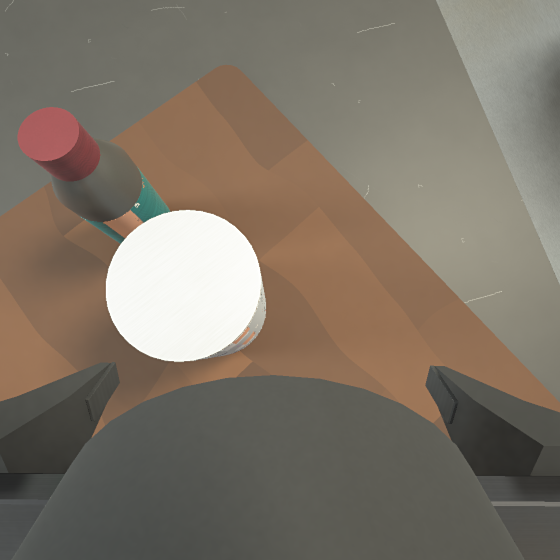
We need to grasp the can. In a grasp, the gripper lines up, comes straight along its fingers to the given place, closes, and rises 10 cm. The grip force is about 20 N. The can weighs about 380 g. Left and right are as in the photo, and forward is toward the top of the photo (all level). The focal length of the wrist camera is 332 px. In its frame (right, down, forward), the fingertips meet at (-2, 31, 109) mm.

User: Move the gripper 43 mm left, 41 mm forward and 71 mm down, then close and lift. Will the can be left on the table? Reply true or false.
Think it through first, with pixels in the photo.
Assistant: Open fingertips: (106, 286) and (288, 288)
Their height above the table: 84 mm
Way in: clear.
The fingers overlap it by 34 mm from their tips.
Width at the pads: 73 mm
Once gripped, the pads press on it head-on.
Weight: about 380 g
Center of mass: (206, 298)
The pads can hold that.
Answer: false
